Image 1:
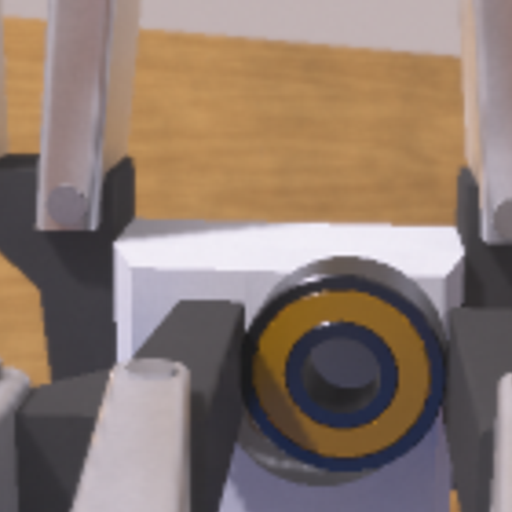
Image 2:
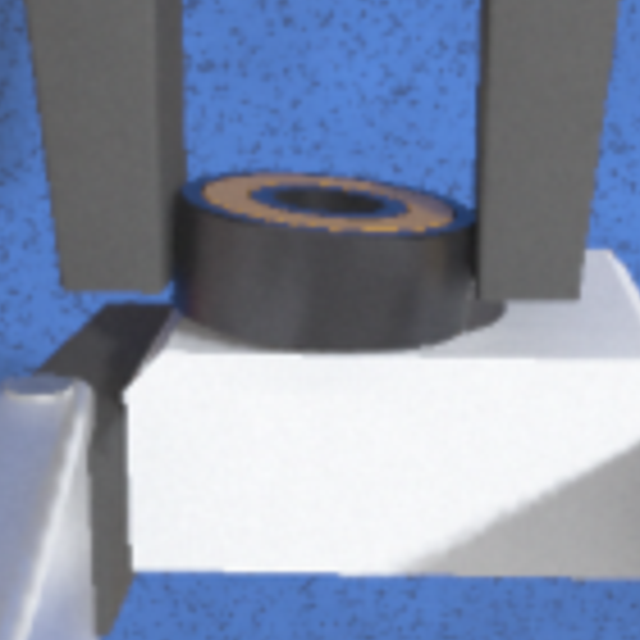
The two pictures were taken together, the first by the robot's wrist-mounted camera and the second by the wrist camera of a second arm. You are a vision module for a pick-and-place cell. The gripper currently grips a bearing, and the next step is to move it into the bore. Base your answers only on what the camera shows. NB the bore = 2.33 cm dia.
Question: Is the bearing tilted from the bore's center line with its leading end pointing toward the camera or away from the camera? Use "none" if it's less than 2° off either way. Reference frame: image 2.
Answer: none
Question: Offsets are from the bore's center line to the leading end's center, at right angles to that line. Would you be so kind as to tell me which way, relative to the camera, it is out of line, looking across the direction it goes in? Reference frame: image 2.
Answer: Toward the camera
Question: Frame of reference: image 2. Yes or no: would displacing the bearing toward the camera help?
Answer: No
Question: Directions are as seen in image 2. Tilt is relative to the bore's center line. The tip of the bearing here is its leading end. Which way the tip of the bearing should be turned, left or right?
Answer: It should be turned to the right.
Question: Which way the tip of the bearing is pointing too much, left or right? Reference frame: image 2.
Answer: It points too much to the left.
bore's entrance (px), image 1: [320, 395]
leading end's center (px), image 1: [348, 352]
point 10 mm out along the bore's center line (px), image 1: [318, 426]
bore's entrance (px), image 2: [362, 303]
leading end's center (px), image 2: [319, 308]
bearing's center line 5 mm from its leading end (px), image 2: [325, 245]
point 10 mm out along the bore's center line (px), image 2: [363, 182]
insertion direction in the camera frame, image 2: [-0.02, 0.96, 0.27]
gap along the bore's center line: 1.1 mm
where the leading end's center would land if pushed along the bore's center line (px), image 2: [319, 321]
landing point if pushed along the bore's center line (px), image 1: [348, 349]
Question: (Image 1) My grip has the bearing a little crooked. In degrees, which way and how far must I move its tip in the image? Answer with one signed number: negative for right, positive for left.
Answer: 4.8°
